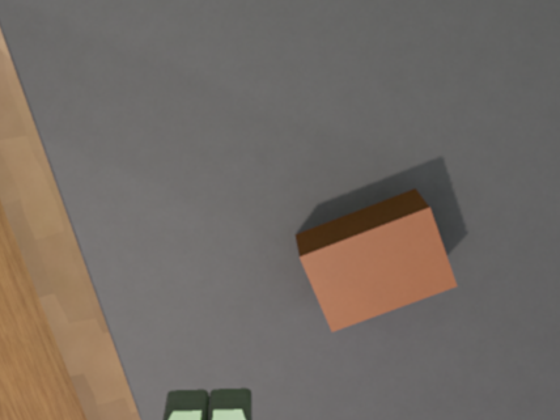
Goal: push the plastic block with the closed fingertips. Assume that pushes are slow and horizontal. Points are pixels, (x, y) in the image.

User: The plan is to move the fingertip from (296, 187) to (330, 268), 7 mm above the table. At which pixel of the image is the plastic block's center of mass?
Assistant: (373, 259)

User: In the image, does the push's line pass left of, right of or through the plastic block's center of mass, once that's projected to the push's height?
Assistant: Left of it

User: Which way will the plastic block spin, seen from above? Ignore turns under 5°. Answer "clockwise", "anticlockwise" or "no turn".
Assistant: anticlockwise
